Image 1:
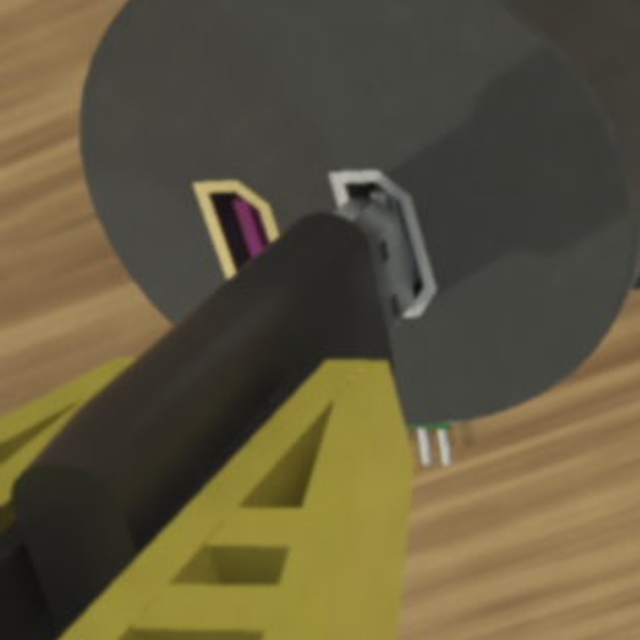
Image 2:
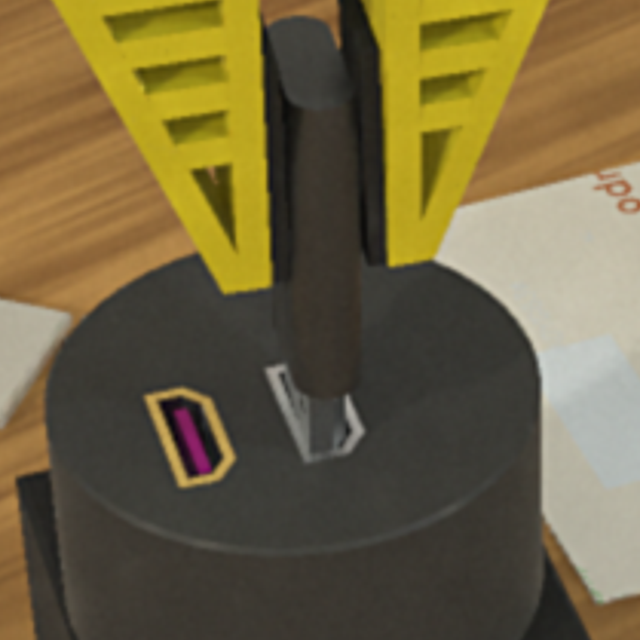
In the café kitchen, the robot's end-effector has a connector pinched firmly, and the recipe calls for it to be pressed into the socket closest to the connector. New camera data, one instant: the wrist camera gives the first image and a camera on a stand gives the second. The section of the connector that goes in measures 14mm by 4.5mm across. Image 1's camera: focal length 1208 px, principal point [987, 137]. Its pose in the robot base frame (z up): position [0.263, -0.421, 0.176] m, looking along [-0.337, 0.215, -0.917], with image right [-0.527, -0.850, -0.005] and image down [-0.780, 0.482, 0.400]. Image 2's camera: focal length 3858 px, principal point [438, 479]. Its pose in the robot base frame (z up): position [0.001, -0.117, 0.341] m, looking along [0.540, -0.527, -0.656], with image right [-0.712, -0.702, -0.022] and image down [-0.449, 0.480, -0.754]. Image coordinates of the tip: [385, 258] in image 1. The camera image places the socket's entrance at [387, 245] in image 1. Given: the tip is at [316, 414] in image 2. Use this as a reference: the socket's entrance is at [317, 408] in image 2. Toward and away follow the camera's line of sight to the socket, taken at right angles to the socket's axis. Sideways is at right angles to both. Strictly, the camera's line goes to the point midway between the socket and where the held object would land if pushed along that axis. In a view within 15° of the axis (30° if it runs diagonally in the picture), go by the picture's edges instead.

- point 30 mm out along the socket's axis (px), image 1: [215, 425]
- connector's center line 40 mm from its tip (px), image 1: [145, 515]
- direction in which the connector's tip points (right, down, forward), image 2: [0.00, 0.78, 0.63]
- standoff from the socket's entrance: 0.4 mm
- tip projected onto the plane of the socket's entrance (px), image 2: [317, 416]
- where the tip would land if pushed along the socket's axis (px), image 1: [387, 257]
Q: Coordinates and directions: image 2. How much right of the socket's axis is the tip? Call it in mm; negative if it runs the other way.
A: -0.1
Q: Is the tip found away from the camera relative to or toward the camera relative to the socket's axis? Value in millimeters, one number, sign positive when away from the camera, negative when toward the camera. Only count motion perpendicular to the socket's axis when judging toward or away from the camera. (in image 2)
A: -1.4
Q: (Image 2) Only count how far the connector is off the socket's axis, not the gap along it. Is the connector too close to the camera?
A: Yes.
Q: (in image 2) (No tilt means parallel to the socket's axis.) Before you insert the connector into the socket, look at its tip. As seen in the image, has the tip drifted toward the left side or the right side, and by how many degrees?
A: The left side, 2 degrees
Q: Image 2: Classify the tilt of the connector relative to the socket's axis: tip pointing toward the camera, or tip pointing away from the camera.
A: toward
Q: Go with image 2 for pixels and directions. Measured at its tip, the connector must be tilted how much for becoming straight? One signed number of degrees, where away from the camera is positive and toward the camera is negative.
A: +2°
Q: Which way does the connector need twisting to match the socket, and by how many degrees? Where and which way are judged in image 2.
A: Counterclockwise, 4°
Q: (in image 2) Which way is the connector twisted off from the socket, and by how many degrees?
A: Clockwise, 4°
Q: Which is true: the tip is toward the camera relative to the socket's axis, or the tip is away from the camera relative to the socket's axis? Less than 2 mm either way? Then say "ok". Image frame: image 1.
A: ok
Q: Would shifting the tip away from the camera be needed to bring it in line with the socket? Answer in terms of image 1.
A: no
